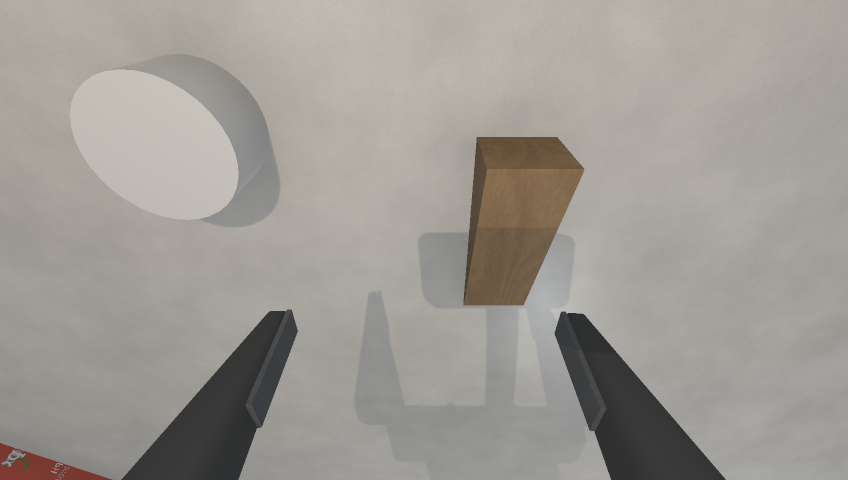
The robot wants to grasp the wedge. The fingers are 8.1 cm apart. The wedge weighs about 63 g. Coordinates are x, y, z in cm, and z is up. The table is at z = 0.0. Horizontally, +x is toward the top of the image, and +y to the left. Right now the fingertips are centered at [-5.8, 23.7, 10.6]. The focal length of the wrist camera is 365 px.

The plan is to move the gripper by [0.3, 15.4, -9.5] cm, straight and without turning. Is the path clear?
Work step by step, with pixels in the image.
Path of the gripper's tip: [425, 321] to [131, 177]
Height above the table: 10.6 cm to 1.1 cm
After 15.1 cm, a finger hits the plastic cylinder at [233, 194].
Answer: No.
